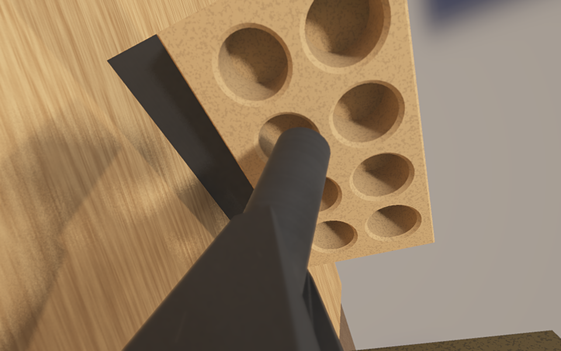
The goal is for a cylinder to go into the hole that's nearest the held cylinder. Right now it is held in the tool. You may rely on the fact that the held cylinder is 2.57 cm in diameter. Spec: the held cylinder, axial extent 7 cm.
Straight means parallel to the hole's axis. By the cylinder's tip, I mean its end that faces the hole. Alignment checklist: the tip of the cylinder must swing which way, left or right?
left

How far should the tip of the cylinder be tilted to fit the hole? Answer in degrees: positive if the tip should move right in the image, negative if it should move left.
-12°

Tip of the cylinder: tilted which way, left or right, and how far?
12° to the right

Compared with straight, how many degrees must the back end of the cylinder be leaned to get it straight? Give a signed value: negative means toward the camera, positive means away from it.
-4°

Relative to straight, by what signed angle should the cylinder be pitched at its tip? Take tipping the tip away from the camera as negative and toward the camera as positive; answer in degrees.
-4°

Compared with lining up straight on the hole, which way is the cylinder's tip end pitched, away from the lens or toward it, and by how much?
Toward the lens, 4°

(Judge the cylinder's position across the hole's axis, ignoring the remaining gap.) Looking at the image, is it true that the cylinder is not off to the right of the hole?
No

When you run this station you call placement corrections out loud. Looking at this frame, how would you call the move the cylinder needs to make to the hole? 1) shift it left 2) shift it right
1

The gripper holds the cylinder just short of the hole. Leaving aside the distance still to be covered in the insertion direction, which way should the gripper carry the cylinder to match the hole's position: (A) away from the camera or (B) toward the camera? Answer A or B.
A
